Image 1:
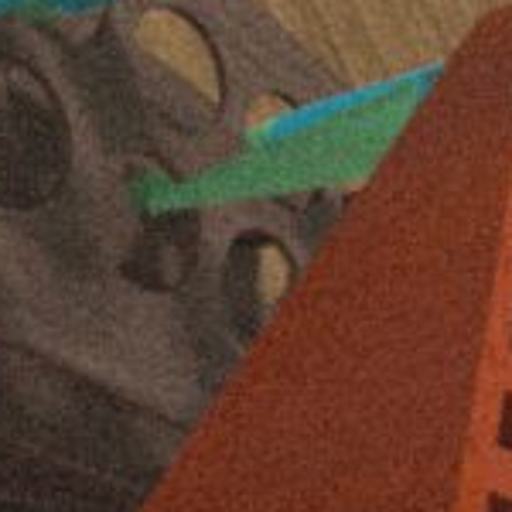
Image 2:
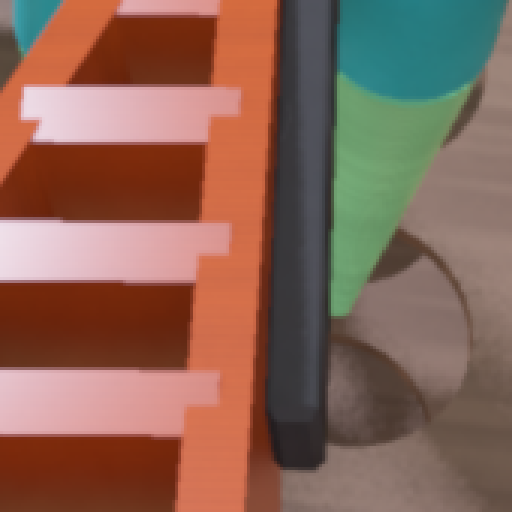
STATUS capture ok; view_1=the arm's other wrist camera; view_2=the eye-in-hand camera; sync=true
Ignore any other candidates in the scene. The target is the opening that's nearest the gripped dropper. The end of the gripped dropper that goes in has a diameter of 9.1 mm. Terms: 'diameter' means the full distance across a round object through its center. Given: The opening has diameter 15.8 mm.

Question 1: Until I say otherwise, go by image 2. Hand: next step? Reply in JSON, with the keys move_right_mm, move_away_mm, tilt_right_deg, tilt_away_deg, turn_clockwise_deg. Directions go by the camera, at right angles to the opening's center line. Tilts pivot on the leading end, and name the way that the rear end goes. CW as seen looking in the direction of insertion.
{"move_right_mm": 1.1, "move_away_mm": -1.0, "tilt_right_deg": 0, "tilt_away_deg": 0, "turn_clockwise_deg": 0}
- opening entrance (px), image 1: (150, 220)
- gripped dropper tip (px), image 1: (154, 204)
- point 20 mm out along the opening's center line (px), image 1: (302, 176)
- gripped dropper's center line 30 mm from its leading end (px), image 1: (390, 134)
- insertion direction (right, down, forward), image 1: [-0.88, 0.26, 0.39]
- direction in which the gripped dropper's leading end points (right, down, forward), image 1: [-0.88, 0.26, 0.39]
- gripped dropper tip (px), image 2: (338, 303)
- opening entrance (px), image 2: (349, 328)
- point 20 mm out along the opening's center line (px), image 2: (385, 190)
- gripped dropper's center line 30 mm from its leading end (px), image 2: (393, 78)
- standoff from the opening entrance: 1.0 mm
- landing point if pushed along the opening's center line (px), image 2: (336, 309)
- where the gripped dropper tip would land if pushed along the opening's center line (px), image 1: (146, 206)
